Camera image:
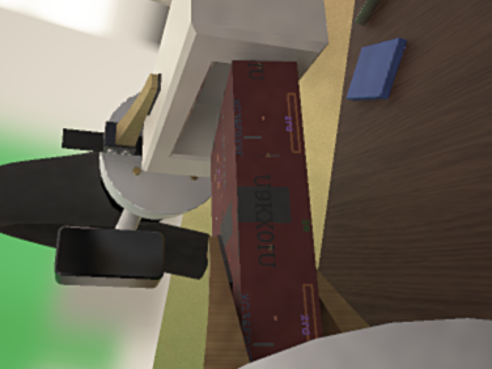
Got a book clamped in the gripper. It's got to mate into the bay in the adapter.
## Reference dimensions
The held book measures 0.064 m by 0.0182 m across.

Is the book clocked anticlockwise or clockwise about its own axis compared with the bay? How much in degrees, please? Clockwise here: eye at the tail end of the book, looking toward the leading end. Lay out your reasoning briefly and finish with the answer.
Across its leading end, its midline runs from (219, 116) to (271, 117)
Matched to the bay, that would run from (220, 114) to (270, 120)
So it's rolled about 10° anticlockwise
Answer: anticlockwise, 10°
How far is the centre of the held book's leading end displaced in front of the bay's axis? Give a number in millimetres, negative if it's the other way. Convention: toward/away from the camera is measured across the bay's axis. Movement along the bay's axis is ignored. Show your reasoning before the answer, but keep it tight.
Leading end at (245, 117), bay at (216, 122)
Gap along the axis ≈ 1.9 mm
Pushed straight in, it lands at (245, 112)
Its miss has a component of 8.2 px toward the viewer
Scale that way ≈ 1.41 px/mm
Offset = 8.2 / 1.41 = 5.8 mm
Answer: 5.8
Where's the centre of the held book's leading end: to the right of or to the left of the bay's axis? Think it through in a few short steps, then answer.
Leading end at (245, 117), bay at (216, 122)
Gap along the axis ≈ 1.9 mm
Pushed straight in, it lands at (245, 112)
Its miss has a component of 29.0 px to the right
Scale that way ≈ 2.85 px/mm
Offset = 29.0 / 2.85 = 10.2 mm
Answer: right
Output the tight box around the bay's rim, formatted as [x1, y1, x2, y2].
[172, 64, 278, 161]
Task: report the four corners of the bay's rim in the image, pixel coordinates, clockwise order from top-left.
(215, 64), (278, 73), (217, 161), (172, 156)
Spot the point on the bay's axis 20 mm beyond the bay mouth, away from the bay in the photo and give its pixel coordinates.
(217, 173)
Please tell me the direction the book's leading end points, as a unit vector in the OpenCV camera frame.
[0.00, -0.95, 0.33]
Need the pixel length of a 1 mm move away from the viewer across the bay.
1.4
